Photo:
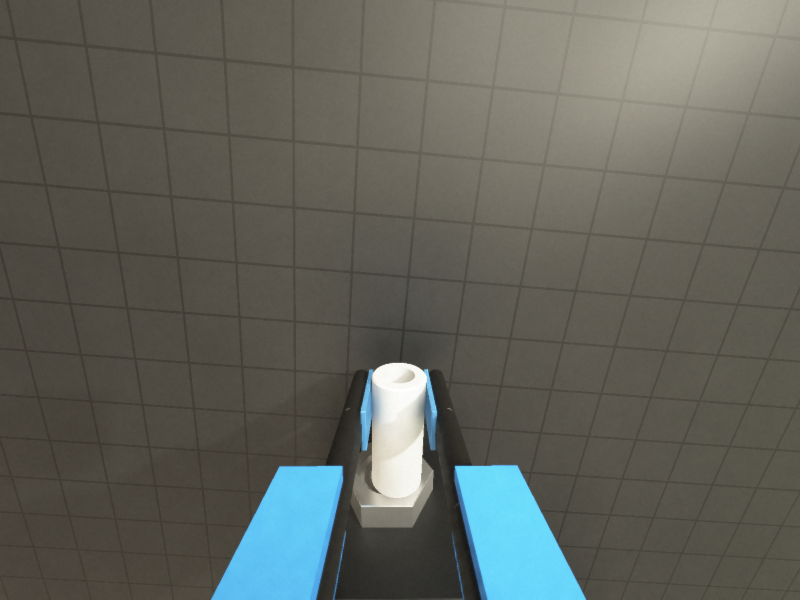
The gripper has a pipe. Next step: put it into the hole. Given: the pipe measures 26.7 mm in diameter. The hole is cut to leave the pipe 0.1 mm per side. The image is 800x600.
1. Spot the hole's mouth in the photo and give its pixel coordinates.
(388, 470)
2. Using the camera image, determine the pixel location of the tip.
(396, 475)
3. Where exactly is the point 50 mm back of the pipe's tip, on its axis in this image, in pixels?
(398, 394)
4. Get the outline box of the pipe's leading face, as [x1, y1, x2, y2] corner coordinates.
[371, 457, 420, 497]
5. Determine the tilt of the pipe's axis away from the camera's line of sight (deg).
44.3°
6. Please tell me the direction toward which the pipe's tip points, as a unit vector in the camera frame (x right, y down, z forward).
[-0.03, 0.96, 0.26]
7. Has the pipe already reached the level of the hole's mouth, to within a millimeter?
yes
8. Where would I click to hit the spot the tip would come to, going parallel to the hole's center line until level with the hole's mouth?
(396, 476)
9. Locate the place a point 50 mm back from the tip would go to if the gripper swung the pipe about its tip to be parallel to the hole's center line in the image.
(396, 394)
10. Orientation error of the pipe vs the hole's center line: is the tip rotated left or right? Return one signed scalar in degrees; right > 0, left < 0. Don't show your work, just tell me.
-1.5
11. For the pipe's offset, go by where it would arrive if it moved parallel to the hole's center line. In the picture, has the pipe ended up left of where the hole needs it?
No
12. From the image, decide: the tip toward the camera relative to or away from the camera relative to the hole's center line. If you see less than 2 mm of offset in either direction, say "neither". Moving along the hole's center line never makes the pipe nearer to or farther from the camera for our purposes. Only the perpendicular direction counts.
toward
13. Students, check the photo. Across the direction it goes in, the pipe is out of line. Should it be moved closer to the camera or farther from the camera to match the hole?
Farther
